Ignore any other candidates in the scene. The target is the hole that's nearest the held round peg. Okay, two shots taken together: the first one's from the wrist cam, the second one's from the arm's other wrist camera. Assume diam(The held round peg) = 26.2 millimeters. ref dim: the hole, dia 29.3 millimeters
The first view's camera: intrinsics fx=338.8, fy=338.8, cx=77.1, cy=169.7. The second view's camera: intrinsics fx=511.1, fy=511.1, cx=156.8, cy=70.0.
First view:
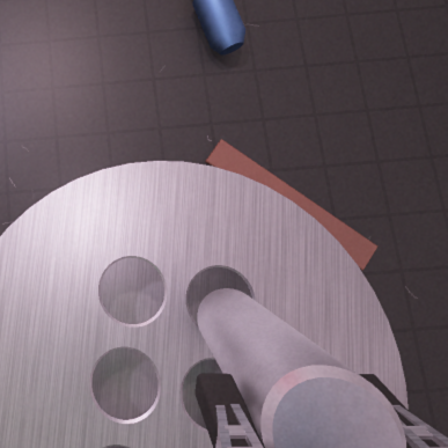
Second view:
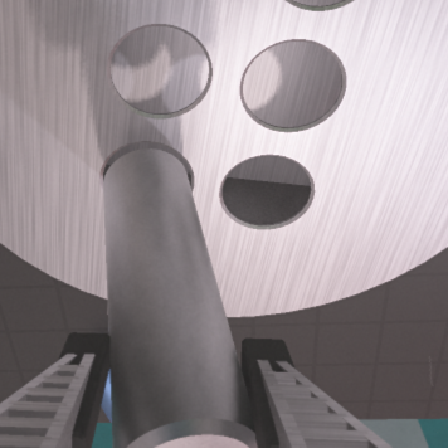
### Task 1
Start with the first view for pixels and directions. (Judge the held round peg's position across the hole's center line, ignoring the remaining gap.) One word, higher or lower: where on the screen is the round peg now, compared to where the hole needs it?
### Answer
lower
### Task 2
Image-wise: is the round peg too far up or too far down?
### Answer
Too far down
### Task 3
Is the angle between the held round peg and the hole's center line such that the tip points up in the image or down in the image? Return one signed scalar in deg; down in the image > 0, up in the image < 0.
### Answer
0
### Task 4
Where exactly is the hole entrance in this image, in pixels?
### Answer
(220, 300)
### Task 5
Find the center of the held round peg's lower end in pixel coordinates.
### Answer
(228, 319)
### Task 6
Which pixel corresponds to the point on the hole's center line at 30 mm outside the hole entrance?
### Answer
(253, 320)
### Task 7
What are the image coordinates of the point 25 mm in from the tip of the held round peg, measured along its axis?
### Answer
(246, 339)
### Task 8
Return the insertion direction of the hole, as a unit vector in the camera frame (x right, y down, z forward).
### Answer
[0.02, 0.14, 0.99]
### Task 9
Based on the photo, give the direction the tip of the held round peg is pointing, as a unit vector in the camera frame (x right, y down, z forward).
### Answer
[0.17, 0.14, 0.98]
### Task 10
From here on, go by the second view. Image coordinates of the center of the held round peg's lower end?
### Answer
(145, 180)
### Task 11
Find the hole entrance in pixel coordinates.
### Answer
(147, 180)
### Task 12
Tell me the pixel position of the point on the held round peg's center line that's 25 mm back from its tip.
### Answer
(154, 239)
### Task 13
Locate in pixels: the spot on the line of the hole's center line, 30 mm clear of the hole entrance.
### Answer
(140, 249)
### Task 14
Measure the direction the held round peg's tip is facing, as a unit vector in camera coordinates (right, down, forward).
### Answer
[-0.12, -0.43, 0.89]
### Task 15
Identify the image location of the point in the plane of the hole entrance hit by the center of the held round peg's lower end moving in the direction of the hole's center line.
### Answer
(146, 166)
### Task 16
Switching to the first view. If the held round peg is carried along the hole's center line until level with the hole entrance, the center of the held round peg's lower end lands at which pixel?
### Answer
(221, 314)
